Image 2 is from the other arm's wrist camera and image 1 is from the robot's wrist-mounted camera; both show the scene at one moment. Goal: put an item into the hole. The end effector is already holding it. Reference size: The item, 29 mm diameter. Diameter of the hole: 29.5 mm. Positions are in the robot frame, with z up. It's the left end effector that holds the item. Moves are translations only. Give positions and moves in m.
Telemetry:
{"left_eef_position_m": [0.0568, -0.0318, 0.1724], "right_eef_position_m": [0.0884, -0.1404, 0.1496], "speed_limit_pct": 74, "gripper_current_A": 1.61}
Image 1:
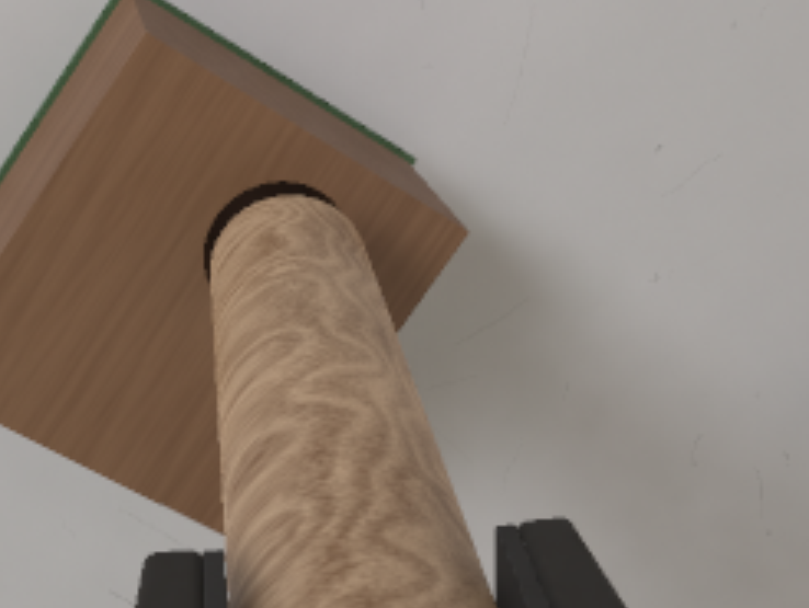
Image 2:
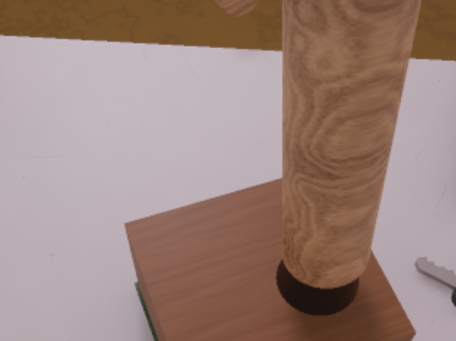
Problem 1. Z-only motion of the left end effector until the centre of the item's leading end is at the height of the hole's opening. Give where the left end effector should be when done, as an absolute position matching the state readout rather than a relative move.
[0.0568, -0.0318, 0.1586]
